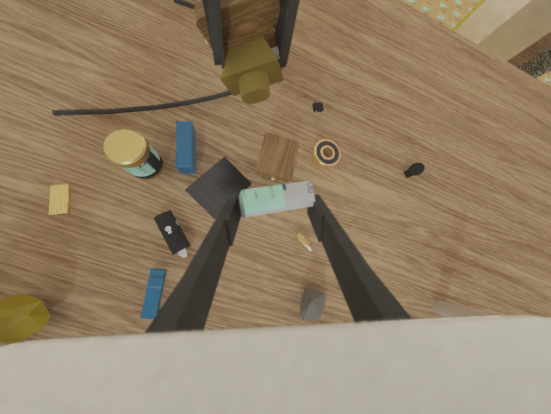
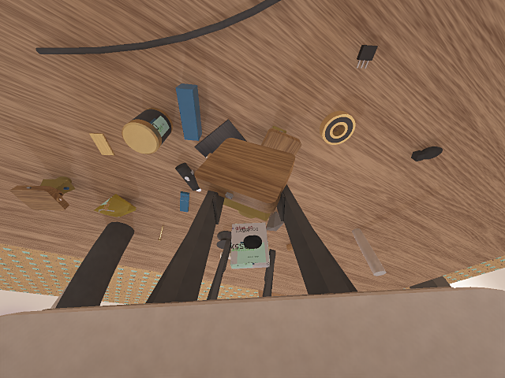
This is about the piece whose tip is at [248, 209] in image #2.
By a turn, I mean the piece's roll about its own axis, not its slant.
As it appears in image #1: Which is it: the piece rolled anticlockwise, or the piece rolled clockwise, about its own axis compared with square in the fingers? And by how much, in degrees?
27° anticlockwise
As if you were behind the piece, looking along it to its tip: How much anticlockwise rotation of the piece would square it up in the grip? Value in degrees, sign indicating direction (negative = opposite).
27
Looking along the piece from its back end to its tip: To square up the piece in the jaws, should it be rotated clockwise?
no
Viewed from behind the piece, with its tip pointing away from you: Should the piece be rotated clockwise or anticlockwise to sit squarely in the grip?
anticlockwise
